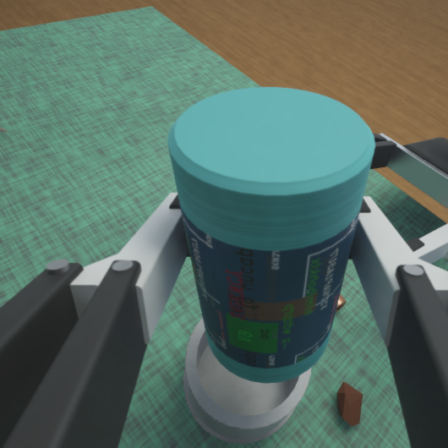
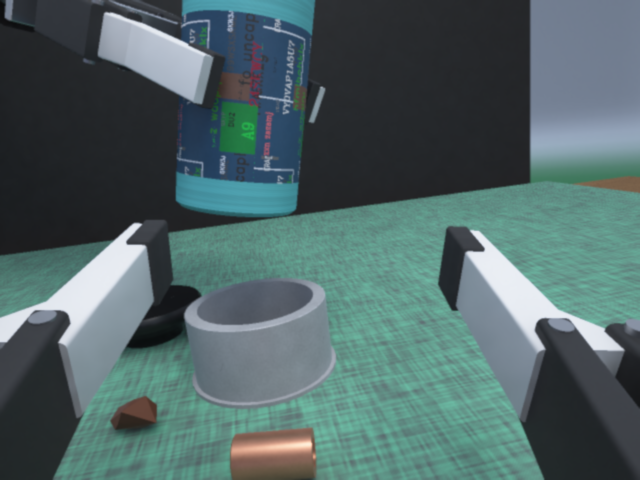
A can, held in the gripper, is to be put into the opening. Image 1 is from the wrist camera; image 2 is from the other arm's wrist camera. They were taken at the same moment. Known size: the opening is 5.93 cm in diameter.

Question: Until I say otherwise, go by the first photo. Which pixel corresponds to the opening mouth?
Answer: [250, 355]
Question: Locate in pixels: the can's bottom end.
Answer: [268, 321]
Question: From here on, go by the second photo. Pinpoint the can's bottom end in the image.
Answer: [237, 206]
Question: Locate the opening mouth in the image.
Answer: [255, 300]
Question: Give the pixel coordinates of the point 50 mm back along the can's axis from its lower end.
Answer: [243, 99]
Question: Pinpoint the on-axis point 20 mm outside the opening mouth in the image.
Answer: [250, 263]
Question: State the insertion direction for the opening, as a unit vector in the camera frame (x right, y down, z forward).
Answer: [0.11, 0.97, 0.23]
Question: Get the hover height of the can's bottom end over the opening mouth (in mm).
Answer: 49.3 mm
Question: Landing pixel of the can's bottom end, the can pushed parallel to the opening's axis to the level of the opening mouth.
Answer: [251, 302]
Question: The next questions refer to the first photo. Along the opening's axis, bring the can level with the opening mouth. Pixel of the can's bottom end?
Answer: [255, 355]
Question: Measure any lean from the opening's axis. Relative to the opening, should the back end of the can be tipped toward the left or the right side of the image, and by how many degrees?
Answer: Toward the right side, 10.3 degrees
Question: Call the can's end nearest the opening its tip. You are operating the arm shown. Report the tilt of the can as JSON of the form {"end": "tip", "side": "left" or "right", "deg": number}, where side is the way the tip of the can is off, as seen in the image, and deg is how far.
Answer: {"end": "tip", "side": "right", "deg": 10.3}
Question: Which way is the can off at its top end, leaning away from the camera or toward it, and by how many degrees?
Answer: Away from the camera, 6.3°
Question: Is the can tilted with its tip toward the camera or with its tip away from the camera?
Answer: It's tilted 6.3° with its tip toward the camera.
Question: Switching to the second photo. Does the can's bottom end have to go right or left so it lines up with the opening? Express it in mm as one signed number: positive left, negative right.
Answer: -2.2
